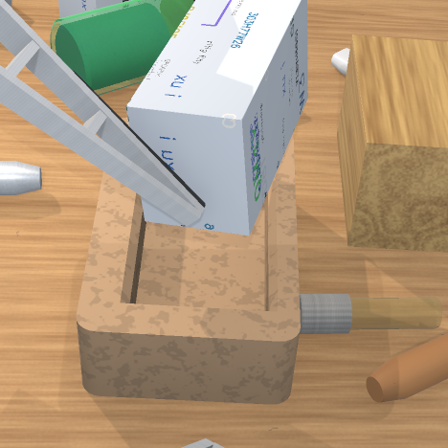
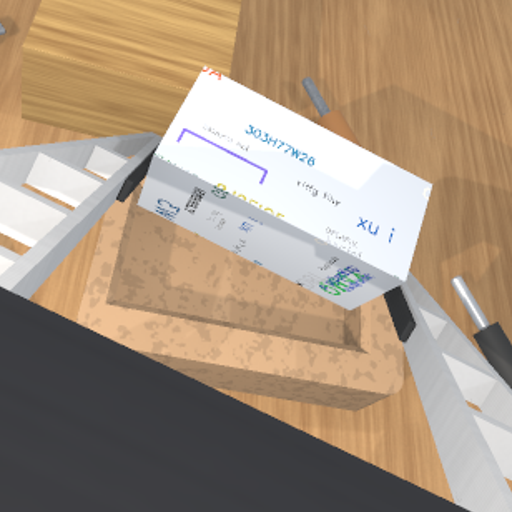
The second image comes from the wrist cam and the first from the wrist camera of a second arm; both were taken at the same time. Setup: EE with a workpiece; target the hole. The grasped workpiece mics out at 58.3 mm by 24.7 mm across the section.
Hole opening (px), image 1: [205, 212]
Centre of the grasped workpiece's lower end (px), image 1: [232, 155]
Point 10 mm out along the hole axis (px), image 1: [206, 180]
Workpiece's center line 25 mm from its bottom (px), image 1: [225, 62]
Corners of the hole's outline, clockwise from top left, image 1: [152, 134], [268, 142], [269, 305], [129, 297]
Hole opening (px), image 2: [251, 263]
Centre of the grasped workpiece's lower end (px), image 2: [263, 215]
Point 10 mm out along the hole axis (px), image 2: [262, 248]
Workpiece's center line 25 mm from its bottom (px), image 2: [295, 178]
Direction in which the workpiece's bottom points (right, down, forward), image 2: [-0.30, 0.44, 0.84]
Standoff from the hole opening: 16.3 mm
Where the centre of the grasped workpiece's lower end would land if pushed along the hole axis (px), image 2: [246, 240]
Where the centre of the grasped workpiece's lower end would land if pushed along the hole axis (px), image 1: [229, 208]

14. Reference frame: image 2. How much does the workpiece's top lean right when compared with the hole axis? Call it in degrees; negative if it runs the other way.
-1.1

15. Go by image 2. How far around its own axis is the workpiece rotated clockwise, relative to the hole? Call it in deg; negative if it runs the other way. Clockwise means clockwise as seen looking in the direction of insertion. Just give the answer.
+14.7

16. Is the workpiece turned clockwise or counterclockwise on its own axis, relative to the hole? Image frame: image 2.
Clockwise

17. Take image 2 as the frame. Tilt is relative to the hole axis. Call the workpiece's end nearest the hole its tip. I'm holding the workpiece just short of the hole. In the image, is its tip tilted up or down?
Up

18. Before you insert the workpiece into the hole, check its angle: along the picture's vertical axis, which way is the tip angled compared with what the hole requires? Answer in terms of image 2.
Up

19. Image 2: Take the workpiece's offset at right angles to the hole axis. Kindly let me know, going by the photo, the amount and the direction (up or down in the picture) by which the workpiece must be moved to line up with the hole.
Down, 6.1 mm

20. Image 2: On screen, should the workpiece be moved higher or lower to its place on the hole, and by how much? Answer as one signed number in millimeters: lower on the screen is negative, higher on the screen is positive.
-6.1 mm
